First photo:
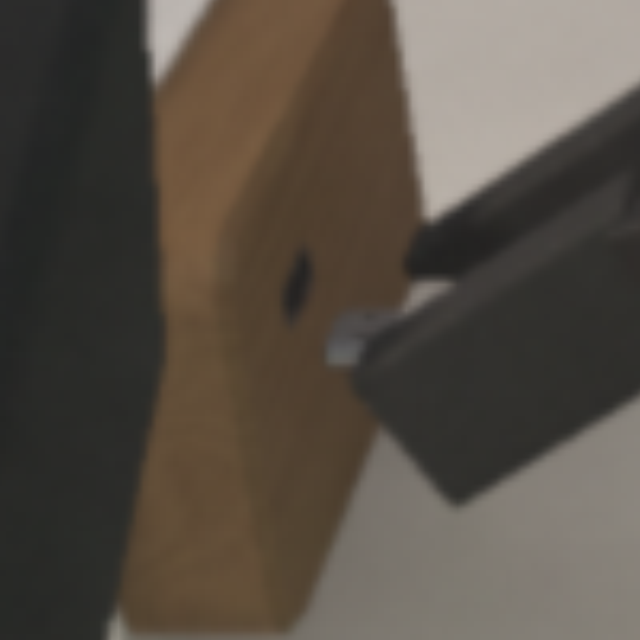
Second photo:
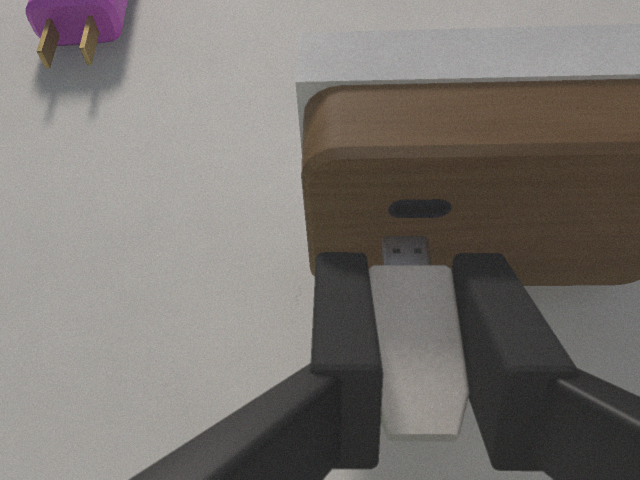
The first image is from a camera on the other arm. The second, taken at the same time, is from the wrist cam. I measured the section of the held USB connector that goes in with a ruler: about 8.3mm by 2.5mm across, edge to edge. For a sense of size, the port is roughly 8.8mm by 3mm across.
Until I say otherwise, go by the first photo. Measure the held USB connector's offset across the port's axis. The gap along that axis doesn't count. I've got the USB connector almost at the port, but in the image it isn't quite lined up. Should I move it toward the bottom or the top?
top
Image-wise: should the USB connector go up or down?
Up
